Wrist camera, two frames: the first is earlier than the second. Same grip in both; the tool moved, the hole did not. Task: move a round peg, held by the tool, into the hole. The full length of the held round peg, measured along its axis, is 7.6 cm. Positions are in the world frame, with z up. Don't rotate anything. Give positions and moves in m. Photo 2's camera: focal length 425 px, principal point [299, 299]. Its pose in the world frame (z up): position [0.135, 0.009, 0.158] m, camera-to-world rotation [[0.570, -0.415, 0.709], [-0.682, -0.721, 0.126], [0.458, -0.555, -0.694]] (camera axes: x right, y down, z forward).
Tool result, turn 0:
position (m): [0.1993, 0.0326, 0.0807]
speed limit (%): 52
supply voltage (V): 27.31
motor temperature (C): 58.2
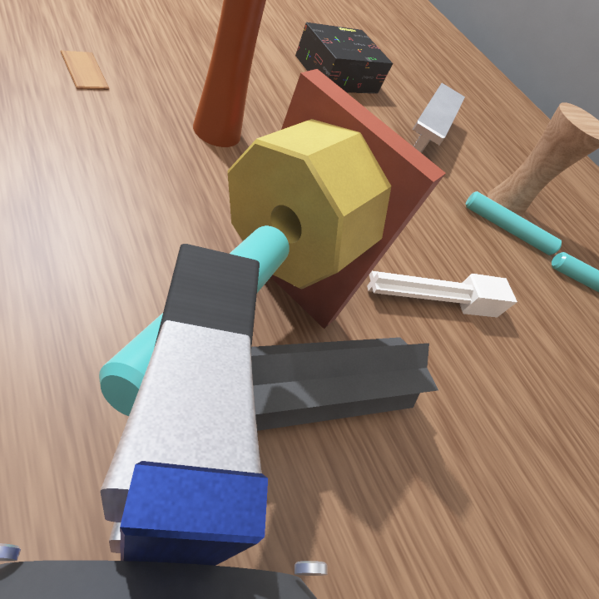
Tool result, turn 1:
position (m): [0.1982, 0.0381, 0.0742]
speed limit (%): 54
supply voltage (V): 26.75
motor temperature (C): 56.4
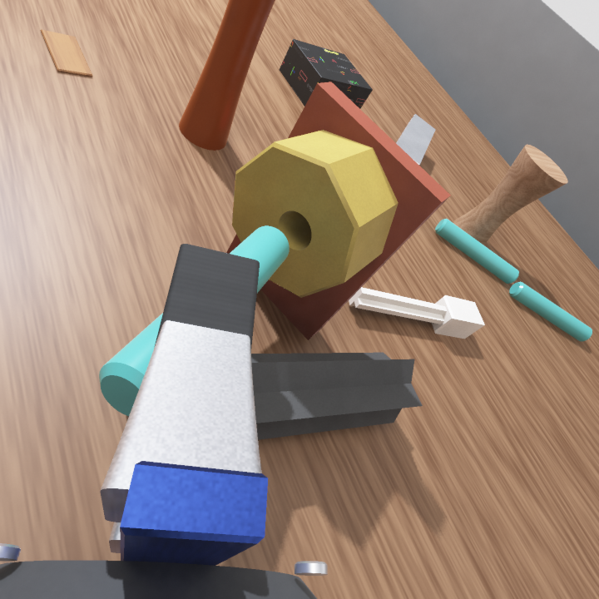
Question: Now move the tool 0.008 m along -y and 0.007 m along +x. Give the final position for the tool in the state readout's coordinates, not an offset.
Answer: [0.2052, 0.0301, 0.0742]
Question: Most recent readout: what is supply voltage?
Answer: 26.75 V
